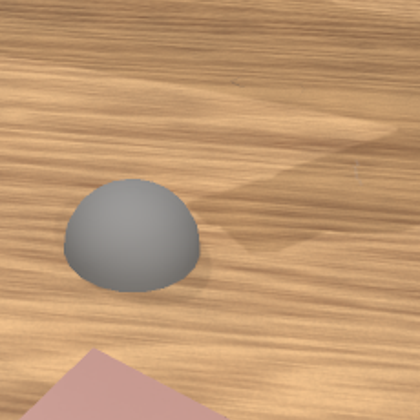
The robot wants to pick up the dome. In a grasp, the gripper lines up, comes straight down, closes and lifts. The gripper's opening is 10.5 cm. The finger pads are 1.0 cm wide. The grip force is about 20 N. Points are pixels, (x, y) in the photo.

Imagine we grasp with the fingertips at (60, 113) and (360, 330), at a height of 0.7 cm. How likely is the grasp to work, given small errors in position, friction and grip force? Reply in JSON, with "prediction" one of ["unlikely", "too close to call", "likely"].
{"prediction": "unlikely"}
